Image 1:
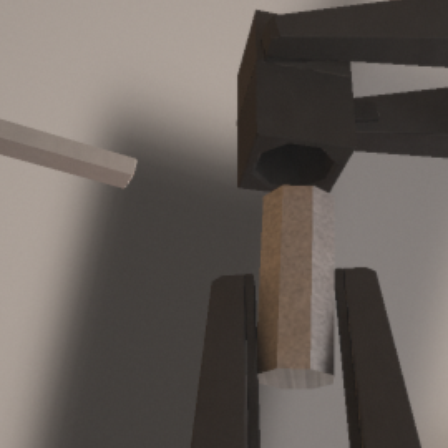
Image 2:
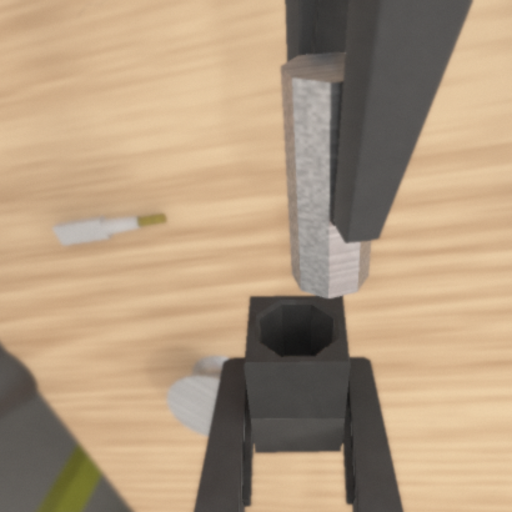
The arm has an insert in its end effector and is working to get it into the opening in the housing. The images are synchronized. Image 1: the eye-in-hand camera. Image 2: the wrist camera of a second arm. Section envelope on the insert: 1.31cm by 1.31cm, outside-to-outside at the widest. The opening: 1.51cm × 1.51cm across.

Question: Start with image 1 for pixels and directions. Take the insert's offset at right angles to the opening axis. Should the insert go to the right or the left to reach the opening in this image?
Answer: The left
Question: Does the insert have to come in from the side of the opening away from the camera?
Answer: No
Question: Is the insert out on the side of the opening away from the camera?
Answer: No
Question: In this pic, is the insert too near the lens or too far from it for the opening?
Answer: Too near
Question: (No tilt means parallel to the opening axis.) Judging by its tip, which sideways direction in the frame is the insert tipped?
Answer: Right
